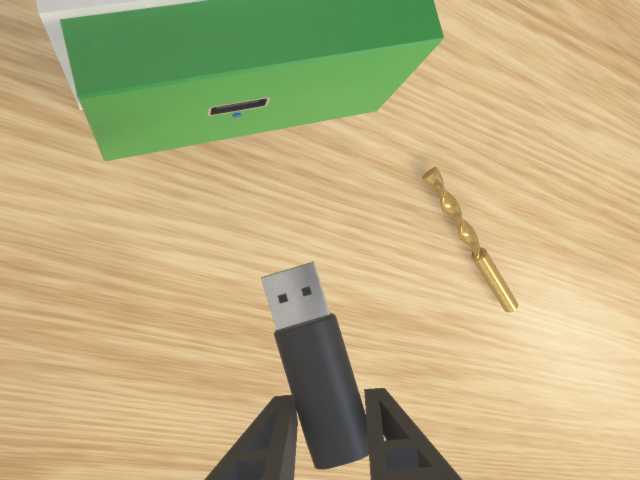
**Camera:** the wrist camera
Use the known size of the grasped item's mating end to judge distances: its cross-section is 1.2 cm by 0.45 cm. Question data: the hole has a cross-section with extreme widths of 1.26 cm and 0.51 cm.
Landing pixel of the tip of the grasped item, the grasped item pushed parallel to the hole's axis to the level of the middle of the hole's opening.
(246, 105)
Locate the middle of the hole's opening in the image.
(238, 106)
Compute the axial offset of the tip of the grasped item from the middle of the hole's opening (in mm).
37.5 mm
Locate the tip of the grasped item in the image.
(287, 269)
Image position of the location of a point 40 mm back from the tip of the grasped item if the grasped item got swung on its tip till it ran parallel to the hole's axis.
(333, 452)
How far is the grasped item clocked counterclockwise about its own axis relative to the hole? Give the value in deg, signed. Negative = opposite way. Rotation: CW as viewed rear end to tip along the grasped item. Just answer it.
17
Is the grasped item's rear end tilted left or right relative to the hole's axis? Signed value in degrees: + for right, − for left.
3
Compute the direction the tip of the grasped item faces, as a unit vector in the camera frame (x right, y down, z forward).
[-0.29, -0.96, 0.03]
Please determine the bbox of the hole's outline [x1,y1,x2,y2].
[209, 97, 268, 115]
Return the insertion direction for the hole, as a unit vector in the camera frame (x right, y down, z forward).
[-0.25, -0.97, 0.08]
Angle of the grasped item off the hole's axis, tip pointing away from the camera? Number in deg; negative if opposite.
-3
